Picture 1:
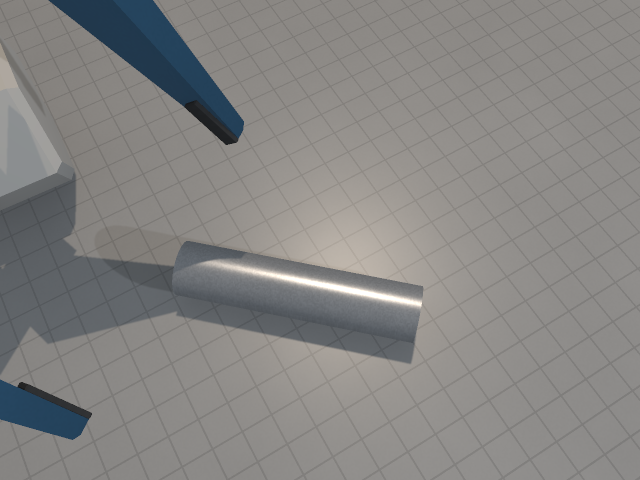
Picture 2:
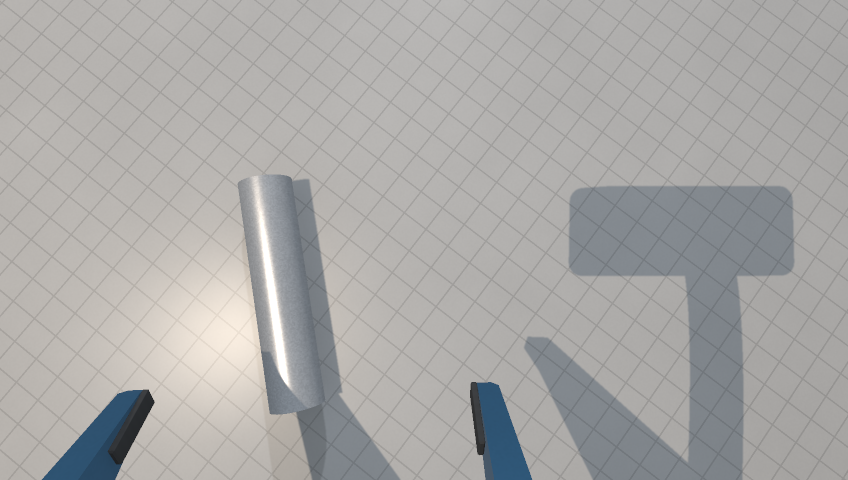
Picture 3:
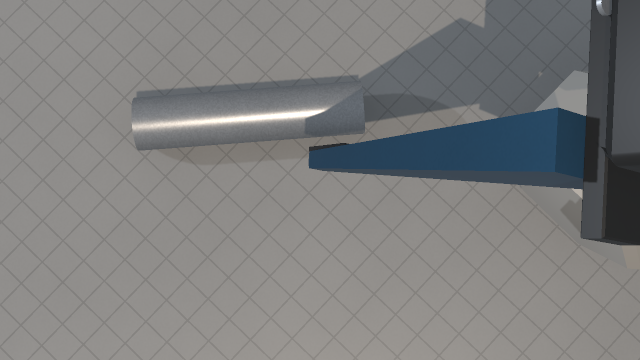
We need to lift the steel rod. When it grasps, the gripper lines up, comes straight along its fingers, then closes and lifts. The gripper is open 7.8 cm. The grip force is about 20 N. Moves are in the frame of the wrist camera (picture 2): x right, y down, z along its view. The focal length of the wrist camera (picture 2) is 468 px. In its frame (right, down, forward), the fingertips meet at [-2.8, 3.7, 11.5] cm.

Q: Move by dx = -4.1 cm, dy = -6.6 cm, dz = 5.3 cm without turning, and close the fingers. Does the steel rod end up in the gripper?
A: No.

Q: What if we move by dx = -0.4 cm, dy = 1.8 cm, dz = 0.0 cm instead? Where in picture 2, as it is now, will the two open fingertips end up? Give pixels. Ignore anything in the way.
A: [134, 470] and [452, 461]

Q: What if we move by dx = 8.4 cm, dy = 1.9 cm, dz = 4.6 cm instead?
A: [475, 407] and [700, 402]
